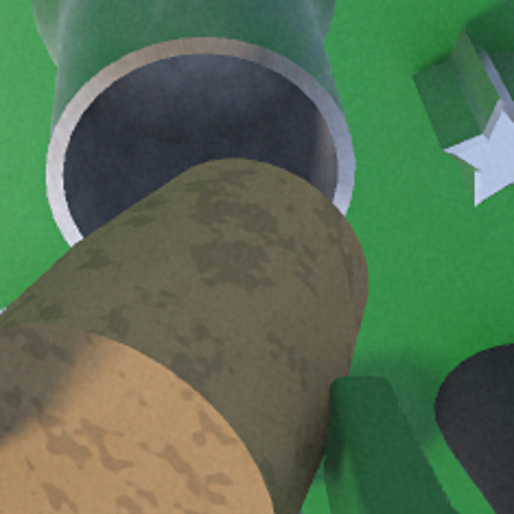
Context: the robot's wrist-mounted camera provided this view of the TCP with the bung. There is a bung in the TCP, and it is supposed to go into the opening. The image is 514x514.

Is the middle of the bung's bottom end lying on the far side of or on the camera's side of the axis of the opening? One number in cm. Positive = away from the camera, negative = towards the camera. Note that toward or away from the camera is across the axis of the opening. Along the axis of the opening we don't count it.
+0.23
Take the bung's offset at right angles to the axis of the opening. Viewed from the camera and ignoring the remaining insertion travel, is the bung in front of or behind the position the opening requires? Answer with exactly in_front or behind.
behind
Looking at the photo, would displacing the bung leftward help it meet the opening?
Yes
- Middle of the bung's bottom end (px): (255, 262)
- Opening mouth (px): (200, 178)
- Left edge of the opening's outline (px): (64, 193)
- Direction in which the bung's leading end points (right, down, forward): [0.44, -0.46, 0.77]
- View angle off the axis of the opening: 30 degrees
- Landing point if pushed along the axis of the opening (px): (245, 191)
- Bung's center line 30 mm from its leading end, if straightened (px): (283, 461)
